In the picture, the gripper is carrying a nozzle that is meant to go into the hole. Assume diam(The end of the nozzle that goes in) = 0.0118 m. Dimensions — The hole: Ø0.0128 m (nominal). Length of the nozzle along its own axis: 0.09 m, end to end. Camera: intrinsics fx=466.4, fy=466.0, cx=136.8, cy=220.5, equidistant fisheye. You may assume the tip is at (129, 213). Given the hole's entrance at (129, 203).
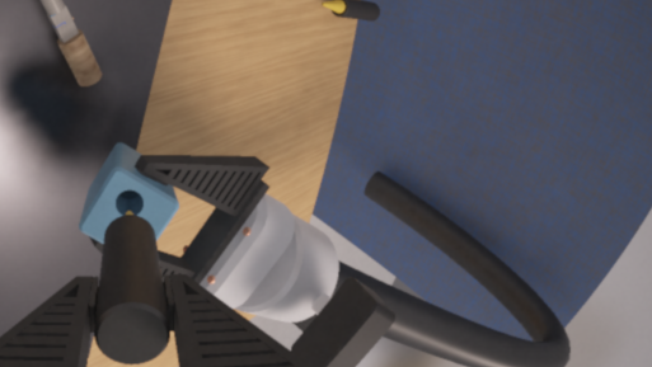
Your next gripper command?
It's lined up and straight, so push it straight in.
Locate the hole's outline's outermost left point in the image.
(115, 203)
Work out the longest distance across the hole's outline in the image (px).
28
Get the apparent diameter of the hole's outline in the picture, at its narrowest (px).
27
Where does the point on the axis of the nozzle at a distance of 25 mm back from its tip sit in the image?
(129, 236)
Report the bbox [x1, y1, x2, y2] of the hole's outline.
[115, 190, 143, 216]
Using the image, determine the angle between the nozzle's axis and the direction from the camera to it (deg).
20
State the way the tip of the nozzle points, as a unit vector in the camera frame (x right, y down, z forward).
[-0.02, -0.35, 0.94]
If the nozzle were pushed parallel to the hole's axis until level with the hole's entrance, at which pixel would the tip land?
(129, 203)
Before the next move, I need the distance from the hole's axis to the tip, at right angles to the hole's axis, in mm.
0.2
